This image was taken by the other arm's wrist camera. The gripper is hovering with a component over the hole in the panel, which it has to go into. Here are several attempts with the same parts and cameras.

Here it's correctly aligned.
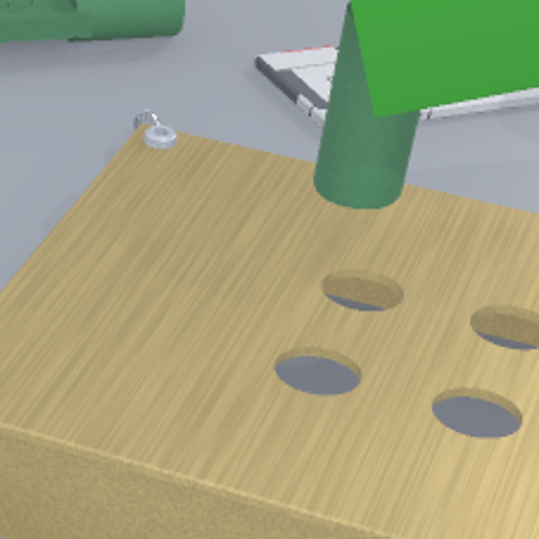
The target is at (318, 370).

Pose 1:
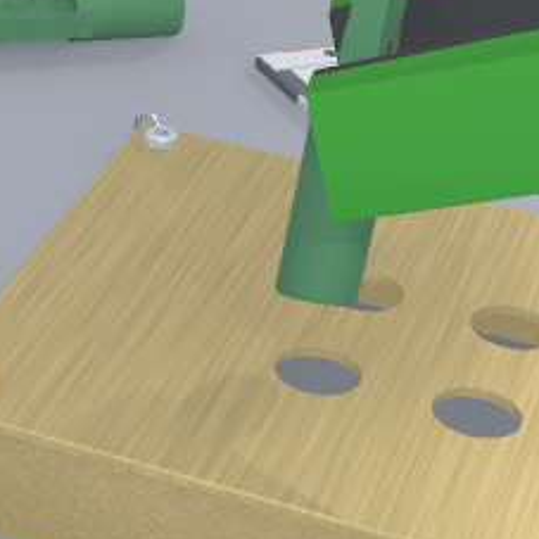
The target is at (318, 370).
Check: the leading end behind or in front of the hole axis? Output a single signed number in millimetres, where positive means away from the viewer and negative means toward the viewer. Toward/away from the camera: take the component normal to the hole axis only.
3.8
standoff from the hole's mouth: 9.7 mm

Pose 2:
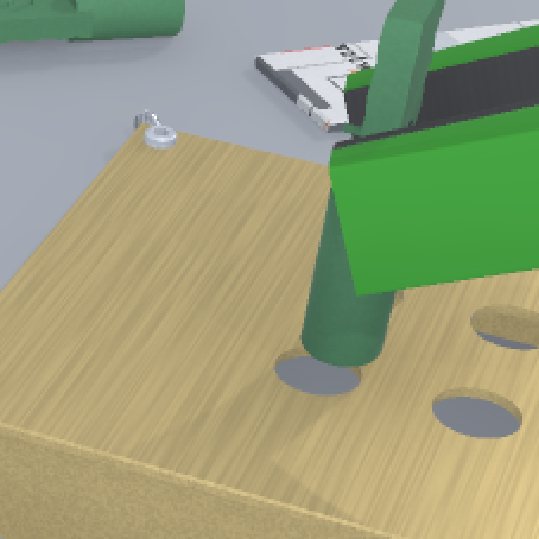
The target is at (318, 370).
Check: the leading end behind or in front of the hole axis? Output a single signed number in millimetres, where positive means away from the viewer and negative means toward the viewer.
3.9
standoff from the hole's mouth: 2.6 mm

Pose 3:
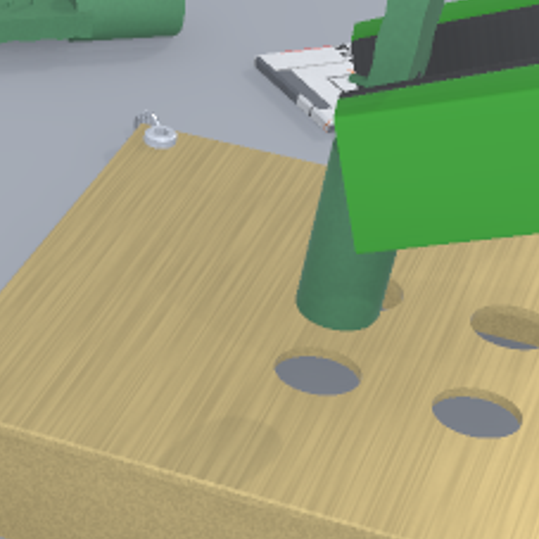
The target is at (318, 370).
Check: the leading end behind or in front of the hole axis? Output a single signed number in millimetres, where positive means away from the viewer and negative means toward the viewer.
-1.5
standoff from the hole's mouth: 11.4 mm

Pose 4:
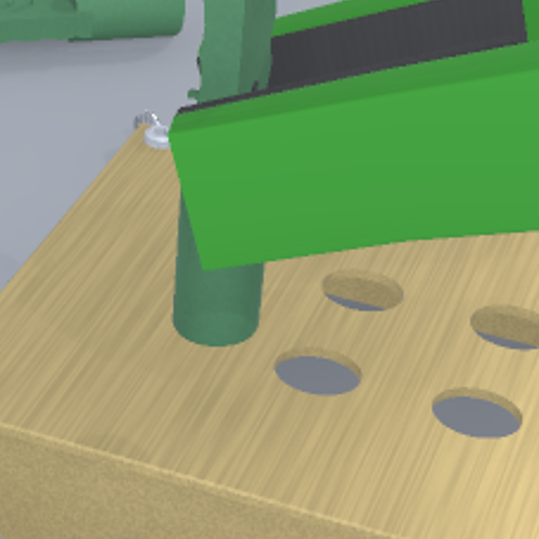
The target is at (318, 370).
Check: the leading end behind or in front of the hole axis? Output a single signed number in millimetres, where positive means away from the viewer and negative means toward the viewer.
-10.6
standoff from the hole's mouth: 11.4 mm

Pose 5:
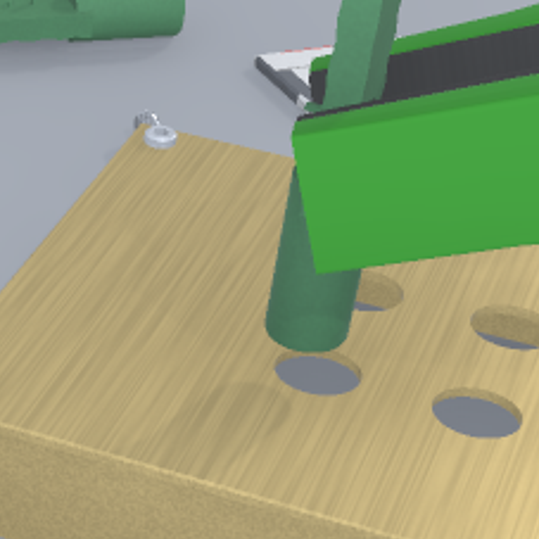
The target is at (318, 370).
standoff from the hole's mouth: 6.5 mm

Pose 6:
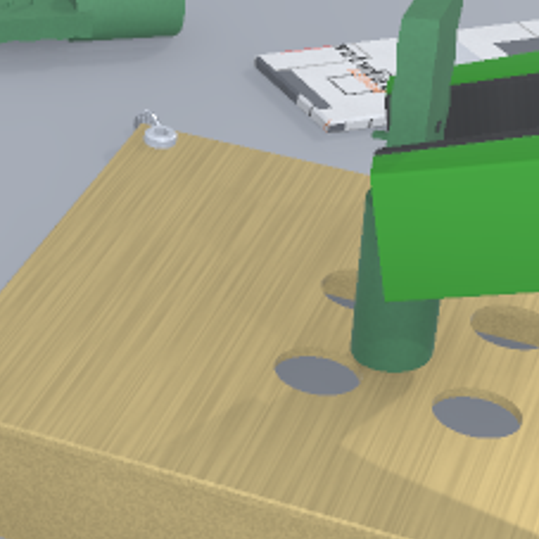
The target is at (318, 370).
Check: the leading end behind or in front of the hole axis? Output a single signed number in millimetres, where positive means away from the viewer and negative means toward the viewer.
5.9
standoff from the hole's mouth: 1.7 mm

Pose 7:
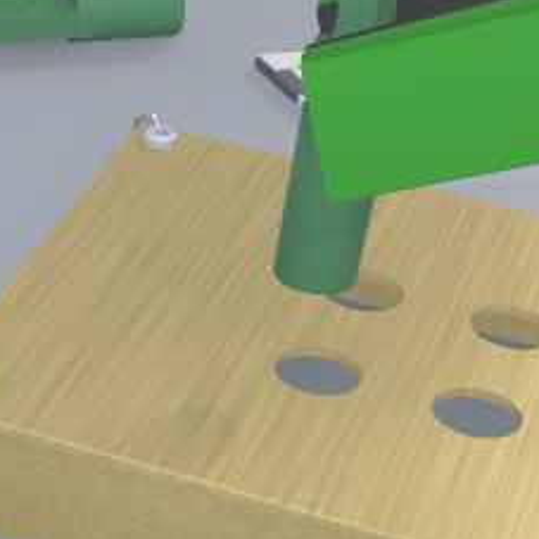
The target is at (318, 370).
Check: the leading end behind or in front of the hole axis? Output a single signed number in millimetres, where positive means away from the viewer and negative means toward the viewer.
2.5
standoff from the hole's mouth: 13.6 mm
